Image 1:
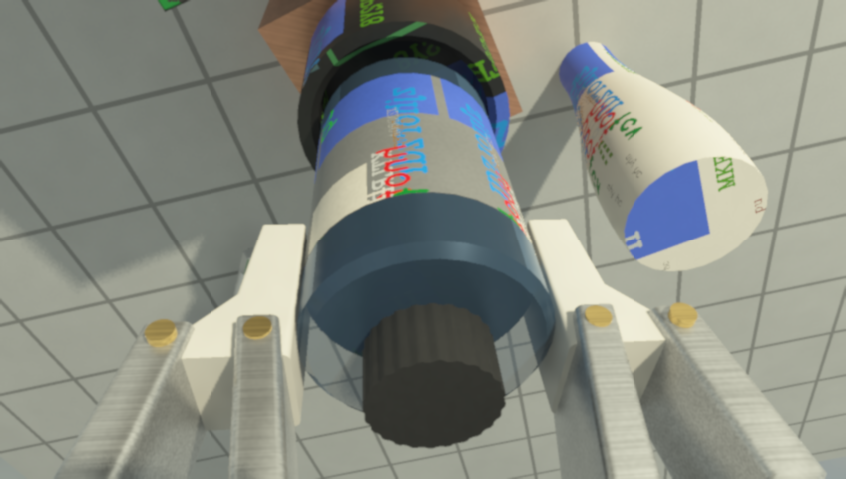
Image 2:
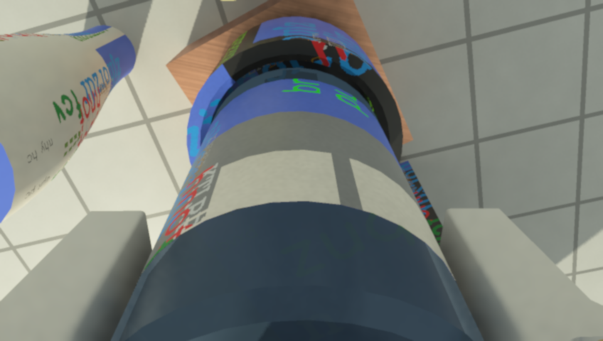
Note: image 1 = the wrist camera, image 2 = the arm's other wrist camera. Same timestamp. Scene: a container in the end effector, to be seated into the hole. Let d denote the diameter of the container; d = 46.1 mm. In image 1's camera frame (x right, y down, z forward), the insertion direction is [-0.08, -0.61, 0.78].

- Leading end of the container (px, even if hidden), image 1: [405, 134]
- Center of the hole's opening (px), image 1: [405, 127]
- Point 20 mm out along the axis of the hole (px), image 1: [409, 164]
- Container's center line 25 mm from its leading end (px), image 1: [410, 184]
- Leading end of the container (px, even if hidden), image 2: [295, 150]
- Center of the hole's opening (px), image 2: [295, 149]
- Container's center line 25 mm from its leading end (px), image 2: [296, 199]
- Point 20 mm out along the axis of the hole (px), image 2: [295, 185]
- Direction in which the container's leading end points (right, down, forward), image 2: [-0.02, -0.46, 0.89]
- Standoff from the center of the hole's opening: 3 mm
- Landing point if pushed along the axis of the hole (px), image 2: [295, 146]
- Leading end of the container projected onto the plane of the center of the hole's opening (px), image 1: [404, 129]
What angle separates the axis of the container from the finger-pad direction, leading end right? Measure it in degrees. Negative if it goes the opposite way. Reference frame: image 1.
0
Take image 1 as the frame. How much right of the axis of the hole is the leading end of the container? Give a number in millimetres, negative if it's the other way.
0
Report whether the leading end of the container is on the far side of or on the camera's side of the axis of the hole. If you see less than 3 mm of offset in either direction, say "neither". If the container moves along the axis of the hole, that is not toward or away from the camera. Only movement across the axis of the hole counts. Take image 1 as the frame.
neither
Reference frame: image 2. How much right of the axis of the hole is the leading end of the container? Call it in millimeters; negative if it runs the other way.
0
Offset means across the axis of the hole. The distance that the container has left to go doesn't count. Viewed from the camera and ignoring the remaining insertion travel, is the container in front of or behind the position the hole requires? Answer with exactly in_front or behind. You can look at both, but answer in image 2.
in_front
